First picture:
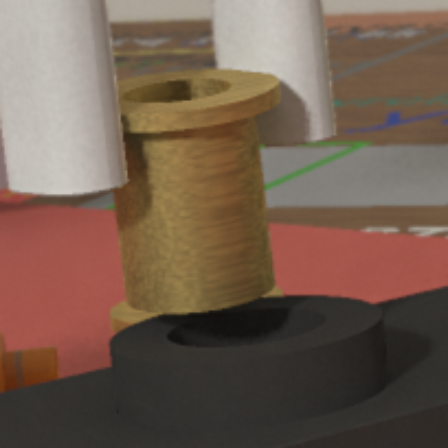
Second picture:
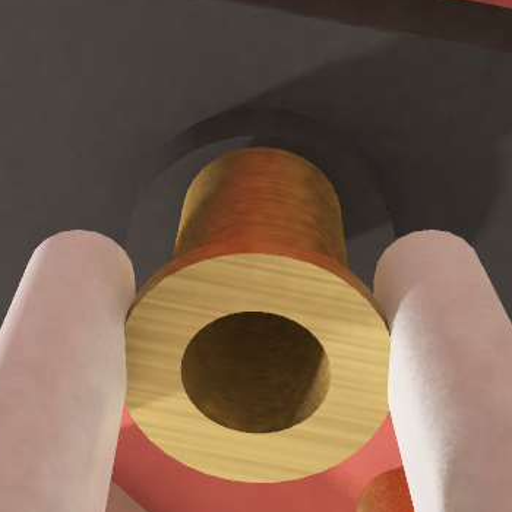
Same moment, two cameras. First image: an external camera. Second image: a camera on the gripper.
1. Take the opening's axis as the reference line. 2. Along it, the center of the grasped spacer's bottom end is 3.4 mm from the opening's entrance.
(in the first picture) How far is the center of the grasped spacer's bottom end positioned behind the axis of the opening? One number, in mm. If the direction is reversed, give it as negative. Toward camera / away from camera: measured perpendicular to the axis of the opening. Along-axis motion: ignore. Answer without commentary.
5.4

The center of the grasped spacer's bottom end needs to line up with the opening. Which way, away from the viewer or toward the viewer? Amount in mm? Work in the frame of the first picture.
5.4 mm toward

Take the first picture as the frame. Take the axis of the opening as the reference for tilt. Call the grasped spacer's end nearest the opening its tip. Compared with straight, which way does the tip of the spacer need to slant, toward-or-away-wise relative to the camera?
Toward the camera

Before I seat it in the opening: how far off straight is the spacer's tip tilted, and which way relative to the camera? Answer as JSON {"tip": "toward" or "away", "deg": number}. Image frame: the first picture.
{"tip": "away", "deg": 3}
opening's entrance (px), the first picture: (246, 327)
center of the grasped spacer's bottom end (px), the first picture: (201, 291)
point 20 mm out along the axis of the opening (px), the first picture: (226, 147)
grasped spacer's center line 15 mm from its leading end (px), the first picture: (185, 160)
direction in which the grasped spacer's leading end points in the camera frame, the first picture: [0.07, 0.97, 0.24]
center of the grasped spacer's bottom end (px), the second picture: (261, 218)
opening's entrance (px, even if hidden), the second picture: (260, 260)
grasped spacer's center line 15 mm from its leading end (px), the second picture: (258, 310)
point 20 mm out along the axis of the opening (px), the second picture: (265, 385)
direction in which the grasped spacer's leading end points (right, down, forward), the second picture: [0.05, -0.33, 0.94]
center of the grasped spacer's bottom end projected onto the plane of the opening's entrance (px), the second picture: (260, 202)
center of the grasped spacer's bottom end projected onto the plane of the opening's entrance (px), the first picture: (204, 321)
